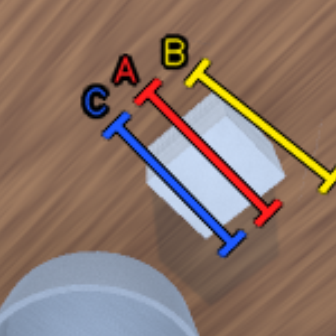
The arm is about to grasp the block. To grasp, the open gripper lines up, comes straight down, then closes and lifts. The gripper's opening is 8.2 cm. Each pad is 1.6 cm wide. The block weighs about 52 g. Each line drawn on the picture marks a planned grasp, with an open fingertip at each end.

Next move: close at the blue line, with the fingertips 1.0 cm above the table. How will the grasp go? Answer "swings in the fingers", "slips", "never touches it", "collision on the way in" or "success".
success
